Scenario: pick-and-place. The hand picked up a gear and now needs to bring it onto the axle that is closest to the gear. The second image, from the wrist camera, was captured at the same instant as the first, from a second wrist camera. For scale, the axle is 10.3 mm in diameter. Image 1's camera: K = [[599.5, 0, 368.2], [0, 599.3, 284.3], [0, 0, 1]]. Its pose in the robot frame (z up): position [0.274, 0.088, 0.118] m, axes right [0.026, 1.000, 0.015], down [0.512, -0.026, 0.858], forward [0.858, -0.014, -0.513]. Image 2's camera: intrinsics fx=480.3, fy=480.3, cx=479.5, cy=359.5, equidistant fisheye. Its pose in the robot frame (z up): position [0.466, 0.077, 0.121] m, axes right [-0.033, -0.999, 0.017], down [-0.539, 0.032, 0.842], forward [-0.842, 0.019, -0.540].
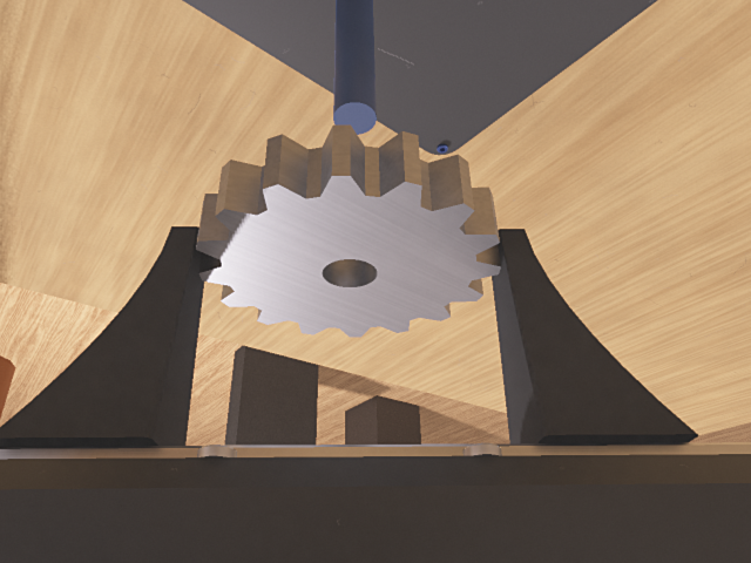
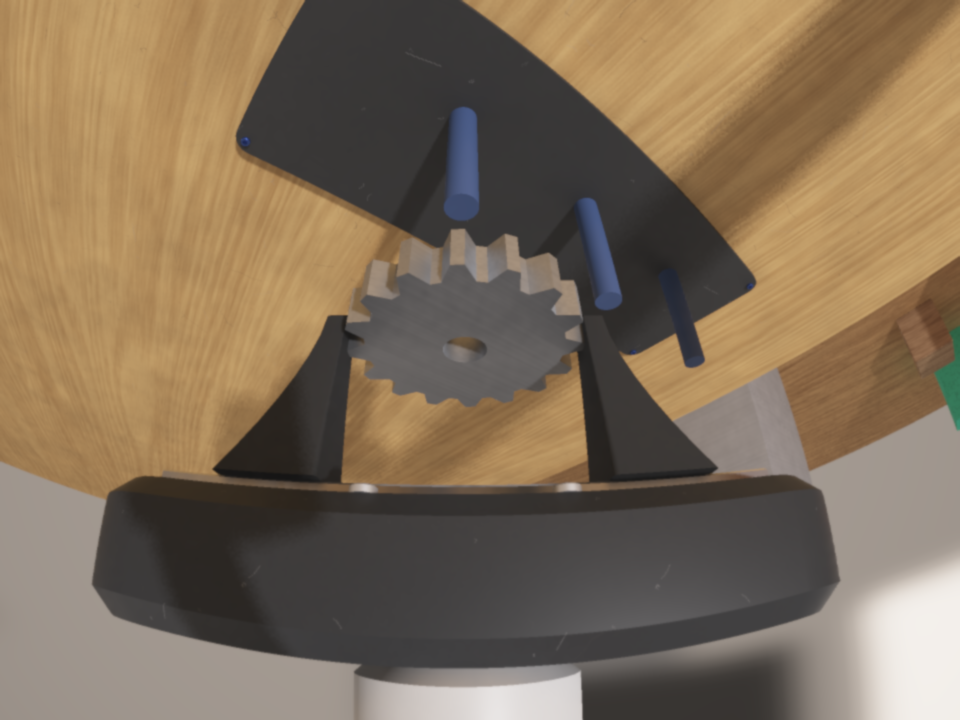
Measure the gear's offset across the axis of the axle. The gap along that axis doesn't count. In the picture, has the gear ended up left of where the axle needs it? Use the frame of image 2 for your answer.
No
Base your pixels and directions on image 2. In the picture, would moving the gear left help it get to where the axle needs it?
Yes
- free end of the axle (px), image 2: (461, 207)
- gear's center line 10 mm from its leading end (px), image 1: (349, 272)
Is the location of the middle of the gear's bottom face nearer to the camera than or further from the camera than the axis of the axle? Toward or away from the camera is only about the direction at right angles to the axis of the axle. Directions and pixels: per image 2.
further
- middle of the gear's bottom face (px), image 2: (465, 316)
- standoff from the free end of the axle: 36 mm
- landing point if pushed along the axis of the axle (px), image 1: (350, 101)
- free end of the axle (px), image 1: (354, 119)
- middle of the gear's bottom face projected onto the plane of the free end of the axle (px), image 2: (465, 221)
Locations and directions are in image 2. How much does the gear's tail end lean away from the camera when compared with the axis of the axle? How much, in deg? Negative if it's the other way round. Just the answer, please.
-1
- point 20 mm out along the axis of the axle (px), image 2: (460, 255)
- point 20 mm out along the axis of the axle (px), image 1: (355, 183)
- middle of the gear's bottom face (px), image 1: (349, 229)
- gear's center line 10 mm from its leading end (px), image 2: (465, 348)
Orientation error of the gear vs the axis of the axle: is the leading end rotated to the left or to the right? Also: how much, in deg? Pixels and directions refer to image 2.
0 deg
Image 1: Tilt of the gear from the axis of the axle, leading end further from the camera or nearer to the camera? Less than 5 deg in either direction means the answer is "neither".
neither
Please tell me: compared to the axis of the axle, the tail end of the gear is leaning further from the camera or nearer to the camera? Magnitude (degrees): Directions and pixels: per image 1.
further, 1 deg
